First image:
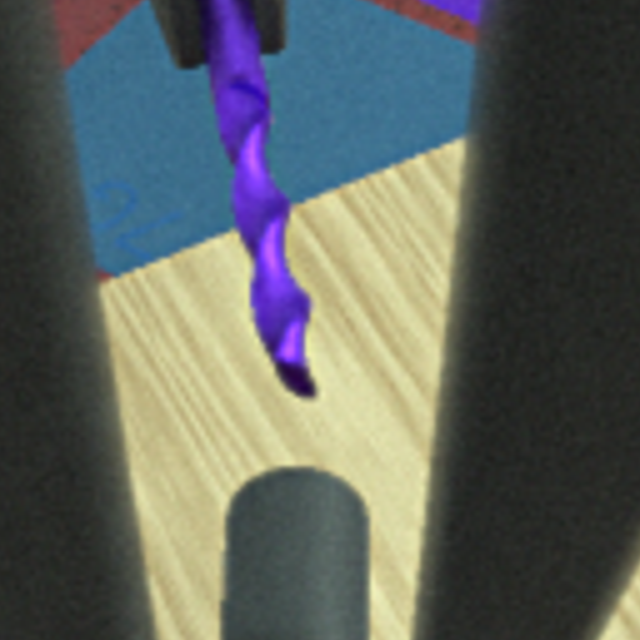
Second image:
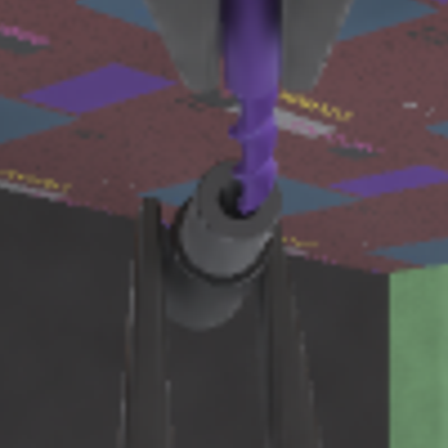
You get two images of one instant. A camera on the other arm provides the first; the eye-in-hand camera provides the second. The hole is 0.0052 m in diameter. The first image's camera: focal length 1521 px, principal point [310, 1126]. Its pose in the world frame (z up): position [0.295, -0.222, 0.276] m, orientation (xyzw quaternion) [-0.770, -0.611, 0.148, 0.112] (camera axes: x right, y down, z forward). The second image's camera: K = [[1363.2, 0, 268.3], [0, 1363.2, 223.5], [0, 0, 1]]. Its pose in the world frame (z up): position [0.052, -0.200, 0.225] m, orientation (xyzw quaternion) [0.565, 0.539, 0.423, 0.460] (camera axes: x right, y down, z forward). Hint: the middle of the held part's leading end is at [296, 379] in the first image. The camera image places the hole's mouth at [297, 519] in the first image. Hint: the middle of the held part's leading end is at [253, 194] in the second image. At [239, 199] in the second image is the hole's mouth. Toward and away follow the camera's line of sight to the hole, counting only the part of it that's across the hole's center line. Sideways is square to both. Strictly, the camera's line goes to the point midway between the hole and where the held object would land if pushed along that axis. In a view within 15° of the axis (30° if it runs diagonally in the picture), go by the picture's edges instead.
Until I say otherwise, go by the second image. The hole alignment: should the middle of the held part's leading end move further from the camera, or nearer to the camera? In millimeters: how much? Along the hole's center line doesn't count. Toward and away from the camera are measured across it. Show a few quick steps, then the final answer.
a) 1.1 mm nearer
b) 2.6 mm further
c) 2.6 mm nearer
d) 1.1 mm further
The second image: leading end at [253, 194], hole at [239, 199]
The first image: leading end at [296, 379], hole at [297, 519]
Let g be the gap along the axis, d the offset away from the second image's camera, and s the offset to the right in the second image
s ≈ 1.2 mm
In the second image it looks 1.2 mm out along the axis: 0.32 g + 0.95 d - 0.01 s = 1.2
In the first image it looks 10.0 mm out along the axis: 0.69 g - 0.62 d + 0.37 s = 10.0
Solving: g = 11.5 mm, d = -2.6 mm
Answer: b

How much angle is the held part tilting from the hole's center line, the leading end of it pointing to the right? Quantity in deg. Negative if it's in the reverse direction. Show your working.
Leading end at [253, 194]
30 mm back along its center line: [251, 95]
If it were straight, that would be at [301, 98]
The difference has a component of 46.4 px to the left
At about 10.98 px/mm, that's 46.4 / 10.98 = 4.2 mm
Its tail end leans asin(4.2 / 30) = 8° that way, so its leading end points to the right
Answer: 8

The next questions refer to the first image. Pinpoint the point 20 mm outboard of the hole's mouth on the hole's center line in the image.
[301, 334]

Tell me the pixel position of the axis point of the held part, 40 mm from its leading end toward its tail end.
[235, 67]

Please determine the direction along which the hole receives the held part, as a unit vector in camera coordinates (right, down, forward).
[-0.01, 0.91, -0.41]

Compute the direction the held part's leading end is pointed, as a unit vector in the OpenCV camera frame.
[0.14, 0.90, -0.42]

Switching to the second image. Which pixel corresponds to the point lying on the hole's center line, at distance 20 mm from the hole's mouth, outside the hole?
[265, 145]

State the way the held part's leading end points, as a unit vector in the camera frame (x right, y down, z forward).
[-0.01, 0.28, 0.96]

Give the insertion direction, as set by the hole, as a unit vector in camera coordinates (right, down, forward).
[-0.16, 0.27, 0.95]

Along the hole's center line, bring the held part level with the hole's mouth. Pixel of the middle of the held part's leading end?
[239, 222]

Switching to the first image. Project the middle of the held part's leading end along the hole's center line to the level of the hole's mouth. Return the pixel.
[293, 489]
